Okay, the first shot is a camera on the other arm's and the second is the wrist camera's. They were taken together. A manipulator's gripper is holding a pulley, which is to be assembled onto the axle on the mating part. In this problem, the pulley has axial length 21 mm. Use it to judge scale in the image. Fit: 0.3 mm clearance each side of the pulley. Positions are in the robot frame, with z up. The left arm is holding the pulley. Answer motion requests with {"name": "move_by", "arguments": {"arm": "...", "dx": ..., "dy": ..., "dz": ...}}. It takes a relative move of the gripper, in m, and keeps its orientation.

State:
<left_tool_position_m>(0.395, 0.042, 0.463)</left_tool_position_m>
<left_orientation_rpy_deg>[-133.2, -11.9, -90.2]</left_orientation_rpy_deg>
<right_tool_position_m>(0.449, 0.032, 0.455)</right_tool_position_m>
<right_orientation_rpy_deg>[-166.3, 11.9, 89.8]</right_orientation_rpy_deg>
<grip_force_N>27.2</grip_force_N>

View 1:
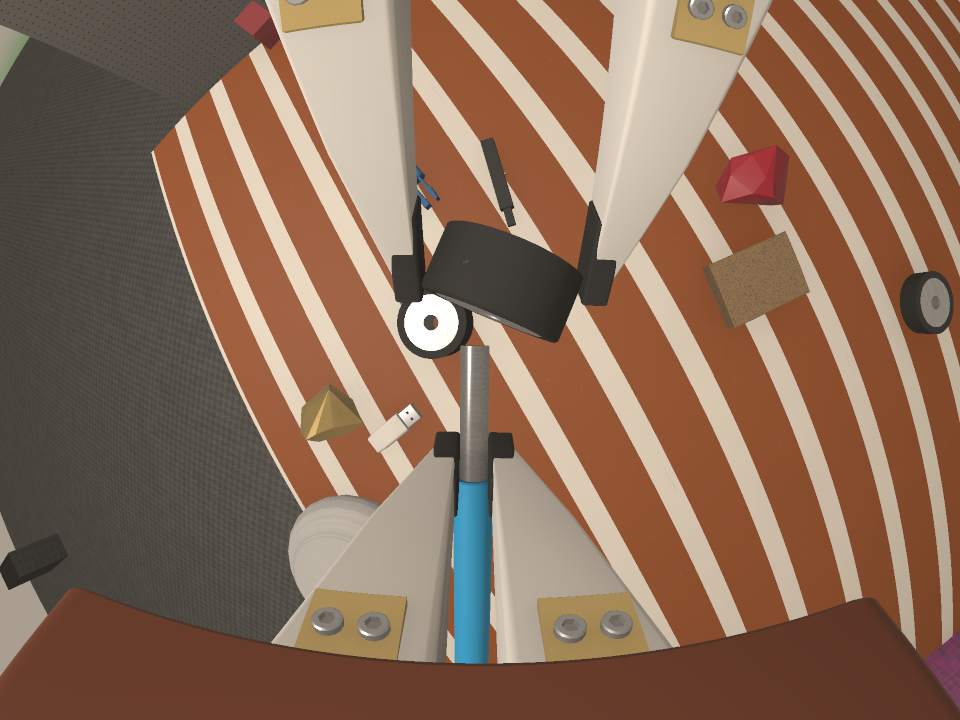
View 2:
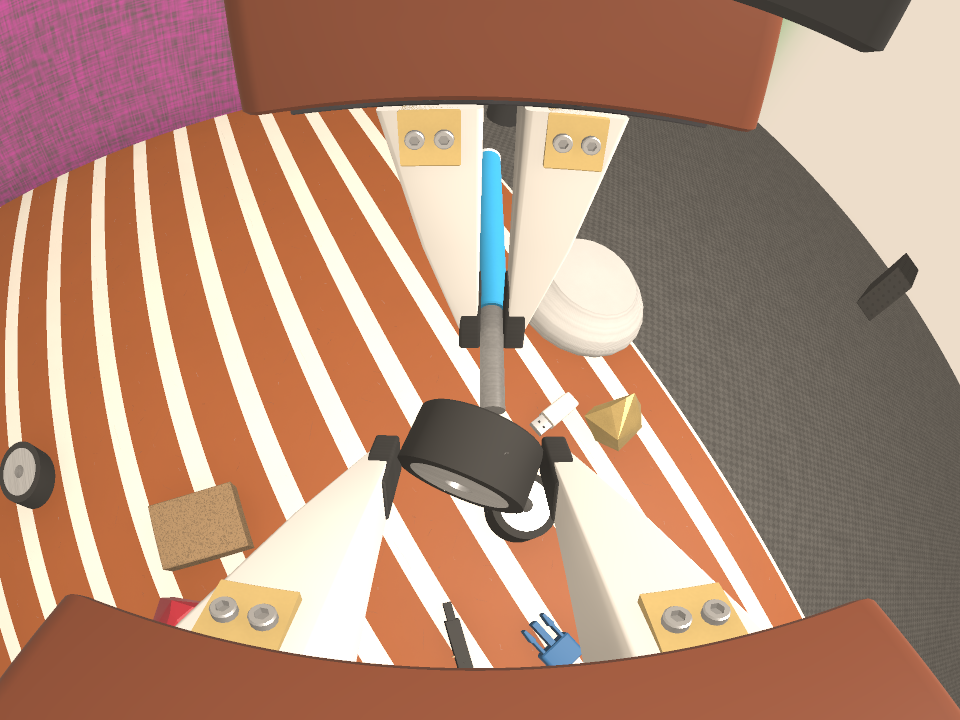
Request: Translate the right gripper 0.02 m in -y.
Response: {"name": "move_by", "arguments": {"arm": "right", "dx": 0.000, "dy": -0.020, "dz": 0.000}}
